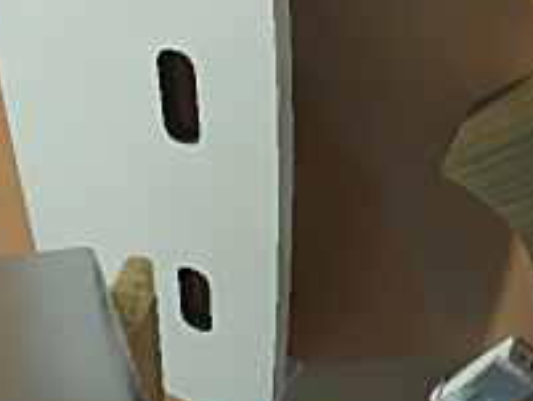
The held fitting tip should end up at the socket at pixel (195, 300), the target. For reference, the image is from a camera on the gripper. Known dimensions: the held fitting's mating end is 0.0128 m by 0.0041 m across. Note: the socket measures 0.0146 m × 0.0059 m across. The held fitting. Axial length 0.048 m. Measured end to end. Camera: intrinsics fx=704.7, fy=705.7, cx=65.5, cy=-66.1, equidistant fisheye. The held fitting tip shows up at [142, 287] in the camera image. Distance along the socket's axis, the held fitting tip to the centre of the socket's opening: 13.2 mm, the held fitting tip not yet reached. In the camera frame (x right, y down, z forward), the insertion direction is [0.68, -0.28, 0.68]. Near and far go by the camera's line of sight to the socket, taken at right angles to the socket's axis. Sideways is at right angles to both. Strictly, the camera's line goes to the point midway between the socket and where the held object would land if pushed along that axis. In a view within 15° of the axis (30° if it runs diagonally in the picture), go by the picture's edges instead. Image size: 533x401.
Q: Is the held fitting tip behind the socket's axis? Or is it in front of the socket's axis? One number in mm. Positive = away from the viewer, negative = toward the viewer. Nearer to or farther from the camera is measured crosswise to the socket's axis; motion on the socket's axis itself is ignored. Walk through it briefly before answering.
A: Tip at [142, 287], socket at [195, 300]
Gap along the axis ≈ 13.2 mm
Pushed straight in, it lands at [194, 237]
Its miss has a component of 45.7 px toward the viewer
Scale that way ≈ 3.58 px/mm
Offset = 45.7 / 3.58 = 12.8 mm
=> -12.8
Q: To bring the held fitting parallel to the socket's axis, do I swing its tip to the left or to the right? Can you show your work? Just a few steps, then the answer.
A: Tip at [142, 287]
10 mm back along its center line: [118, 333]
If it were straight, that would be at [97, 328]
The difference has a component of 18.5 px to the right
At about 7.15 px/mm, that's 18.5 / 7.15 = 2.6 mm
Its back end leans asin(2.6 / 10) = 15° that way, so its tip points to the left
=> right
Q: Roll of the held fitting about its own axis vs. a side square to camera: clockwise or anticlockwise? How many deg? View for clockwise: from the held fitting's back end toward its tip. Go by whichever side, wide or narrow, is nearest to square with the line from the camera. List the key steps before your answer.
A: Across its tip, its midline runs from [129, 285] to [154, 289]
Square to the camera, that would run from [130, 282] to [154, 292]
So it's rolled about 23° anticlockwise
=> 23° anticlockwise
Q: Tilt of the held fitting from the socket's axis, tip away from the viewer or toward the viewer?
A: away
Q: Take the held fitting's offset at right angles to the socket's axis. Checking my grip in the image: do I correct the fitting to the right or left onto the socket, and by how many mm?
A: Right, 7.5 mm
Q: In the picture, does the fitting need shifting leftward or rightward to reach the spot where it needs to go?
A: It needs shifting rightward.
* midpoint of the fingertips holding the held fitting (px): [66, 375]
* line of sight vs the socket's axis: 56°
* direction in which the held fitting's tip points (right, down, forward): [0.40, -0.25, 0.88]
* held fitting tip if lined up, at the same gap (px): [146, 349]
